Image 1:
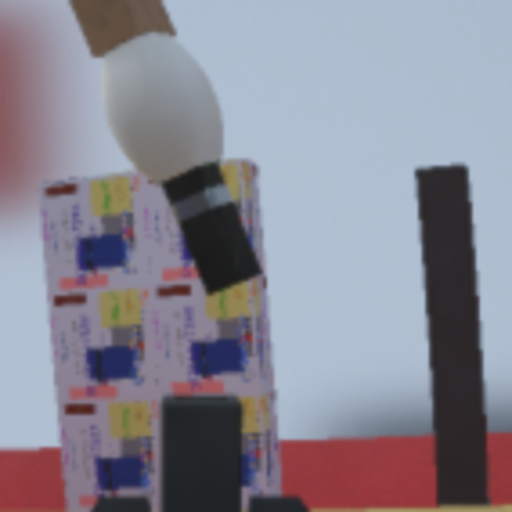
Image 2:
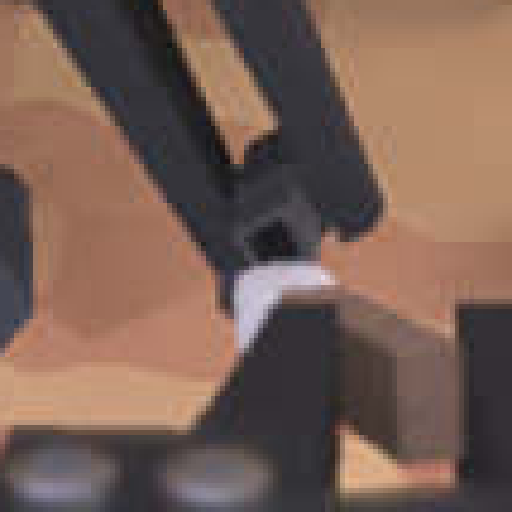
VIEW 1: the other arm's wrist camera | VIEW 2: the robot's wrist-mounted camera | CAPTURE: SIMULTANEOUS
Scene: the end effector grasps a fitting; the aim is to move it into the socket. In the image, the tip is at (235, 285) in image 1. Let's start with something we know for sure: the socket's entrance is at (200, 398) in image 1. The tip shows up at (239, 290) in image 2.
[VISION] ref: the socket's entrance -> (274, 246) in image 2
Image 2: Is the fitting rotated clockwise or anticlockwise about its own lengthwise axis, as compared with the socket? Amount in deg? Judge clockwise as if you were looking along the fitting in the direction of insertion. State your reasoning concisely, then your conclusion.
Across its tip, its midline runs from (238, 267) to (240, 312)
Matched to the socket, that would run from (228, 270) to (250, 309)
So it's rolled about 28° clockwise
=> clockwise, 28°
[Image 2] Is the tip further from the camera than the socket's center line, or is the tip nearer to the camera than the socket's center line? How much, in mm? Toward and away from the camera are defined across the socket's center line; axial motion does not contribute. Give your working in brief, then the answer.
Image 2: tip at (239, 290), socket at (274, 246)
Image 1: tip at (235, 285), socket at (200, 398)
Let g be the gap along the axis, d the offset away from image 2's camera, and s the offset to the right in image 2
s ≈ -3.3 mm
In image 2 it looks 6.4 mm out along the axis: 0.32 g + 0.95 d + 0.02 s = 6.4
In image 1 it looks 13.2 mm out along the axis: 1.0 g + 0.06 d + 0.05 s = 13.2
Solving: g = 13.2 mm, d = 2.4 mm
=> further, 2.4 mm
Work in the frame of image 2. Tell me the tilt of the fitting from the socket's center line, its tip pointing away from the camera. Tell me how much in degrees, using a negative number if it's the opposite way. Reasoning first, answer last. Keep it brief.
Tip at (239, 290)
50 mm back along its center line: (367, 366)
If it were straight, that would be at (198, 466)
The difference has a component of 116.0 px nearer to the camera
At about 9.21 px/mm, that's 116.0 / 9.21 = 12.6 mm
Its rear end leans asin(12.6 / 50) = 15° that way, so its tip points further from the camera
=> 15
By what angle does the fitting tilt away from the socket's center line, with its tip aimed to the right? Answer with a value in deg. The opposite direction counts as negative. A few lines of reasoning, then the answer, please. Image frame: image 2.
Tip at (239, 290)
50 mm back along its center line: (367, 366)
If it were straight, that would be at (198, 466)
The difference has a component of 144.5 px to the right
At about 10.17 px/mm, that's 144.5 / 10.17 = 14.2 mm
Its rear end leans asin(14.2 / 50) = 16° that way, so its tip points to the left
=> -16
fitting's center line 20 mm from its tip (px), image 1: (170, 128)
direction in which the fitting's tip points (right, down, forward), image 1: [0.38, 0.92, 0.07]
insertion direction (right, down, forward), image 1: [0.00, 1.00, 0.07]
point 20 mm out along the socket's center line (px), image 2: (264, 297)
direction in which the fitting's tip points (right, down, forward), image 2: [-0.37, -0.04, 0.93]
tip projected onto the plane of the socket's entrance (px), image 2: (247, 256)
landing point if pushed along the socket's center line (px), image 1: (235, 398)
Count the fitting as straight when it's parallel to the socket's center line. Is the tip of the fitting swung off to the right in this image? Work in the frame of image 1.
Yes.
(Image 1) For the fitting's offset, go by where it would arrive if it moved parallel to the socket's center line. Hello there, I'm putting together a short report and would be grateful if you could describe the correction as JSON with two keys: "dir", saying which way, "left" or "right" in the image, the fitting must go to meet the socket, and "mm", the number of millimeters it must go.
{"dir": "left", "mm": 4.0}
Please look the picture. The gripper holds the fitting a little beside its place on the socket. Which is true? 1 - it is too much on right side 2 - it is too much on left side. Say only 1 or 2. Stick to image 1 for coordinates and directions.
1
